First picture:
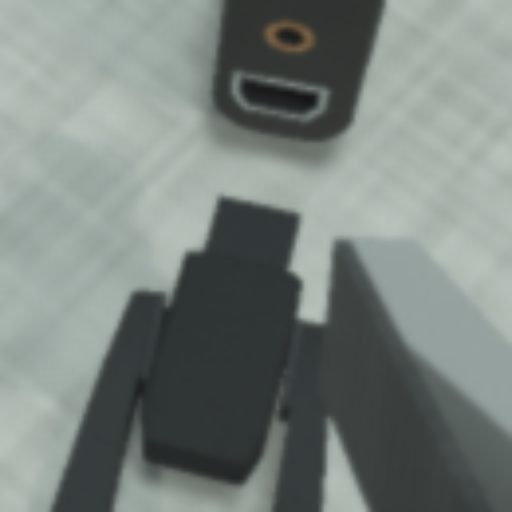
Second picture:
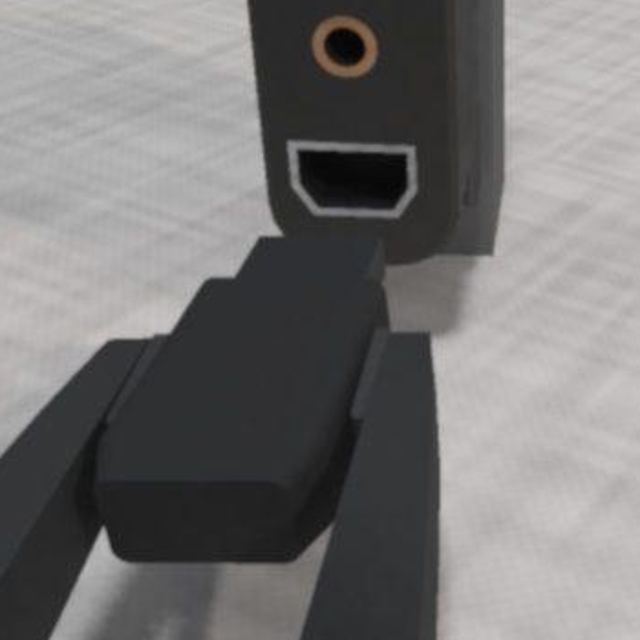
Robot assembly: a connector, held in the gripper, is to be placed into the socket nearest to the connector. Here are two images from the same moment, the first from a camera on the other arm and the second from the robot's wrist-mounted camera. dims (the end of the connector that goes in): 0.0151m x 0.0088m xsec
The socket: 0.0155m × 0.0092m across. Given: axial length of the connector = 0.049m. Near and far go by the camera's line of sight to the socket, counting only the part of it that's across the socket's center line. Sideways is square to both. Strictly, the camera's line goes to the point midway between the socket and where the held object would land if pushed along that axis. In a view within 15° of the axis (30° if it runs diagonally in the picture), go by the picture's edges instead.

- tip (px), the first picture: (259, 215)
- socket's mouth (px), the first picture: (278, 97)
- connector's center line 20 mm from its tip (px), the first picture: (233, 311)
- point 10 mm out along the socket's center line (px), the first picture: (269, 141)
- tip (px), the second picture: (325, 266)
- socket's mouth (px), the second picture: (354, 180)
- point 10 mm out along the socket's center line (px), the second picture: (341, 211)
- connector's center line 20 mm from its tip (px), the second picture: (283, 352)
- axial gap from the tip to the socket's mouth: 26 mm
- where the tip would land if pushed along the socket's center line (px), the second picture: (359, 177)
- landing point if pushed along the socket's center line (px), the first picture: (282, 97)

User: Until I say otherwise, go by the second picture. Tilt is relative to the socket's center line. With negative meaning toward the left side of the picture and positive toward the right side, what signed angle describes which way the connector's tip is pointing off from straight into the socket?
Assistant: +3°

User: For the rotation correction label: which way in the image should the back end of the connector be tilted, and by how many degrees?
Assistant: Right, 3°

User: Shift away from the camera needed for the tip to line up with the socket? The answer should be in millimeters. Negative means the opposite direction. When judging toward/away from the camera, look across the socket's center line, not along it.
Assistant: 1

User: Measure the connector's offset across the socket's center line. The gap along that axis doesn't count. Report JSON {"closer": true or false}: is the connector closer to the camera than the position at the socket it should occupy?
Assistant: {"closer": true}

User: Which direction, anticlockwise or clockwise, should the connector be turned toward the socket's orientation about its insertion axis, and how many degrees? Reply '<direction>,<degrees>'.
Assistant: clockwise,3

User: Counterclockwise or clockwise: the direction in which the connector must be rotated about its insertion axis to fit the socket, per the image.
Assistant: clockwise

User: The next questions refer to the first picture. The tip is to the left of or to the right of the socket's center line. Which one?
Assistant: right
